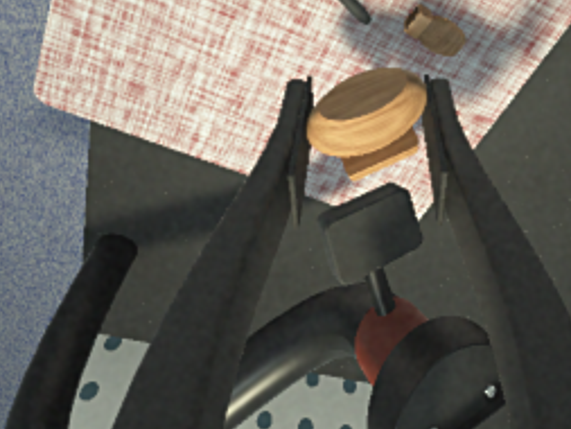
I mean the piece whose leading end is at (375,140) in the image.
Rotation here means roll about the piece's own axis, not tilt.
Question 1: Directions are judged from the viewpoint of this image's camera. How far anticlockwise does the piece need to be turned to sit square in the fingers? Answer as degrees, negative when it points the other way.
-22
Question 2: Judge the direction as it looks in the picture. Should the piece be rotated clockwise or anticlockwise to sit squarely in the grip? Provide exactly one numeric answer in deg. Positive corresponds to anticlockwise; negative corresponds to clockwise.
-22
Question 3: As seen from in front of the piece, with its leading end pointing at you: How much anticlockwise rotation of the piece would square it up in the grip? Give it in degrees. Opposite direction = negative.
22
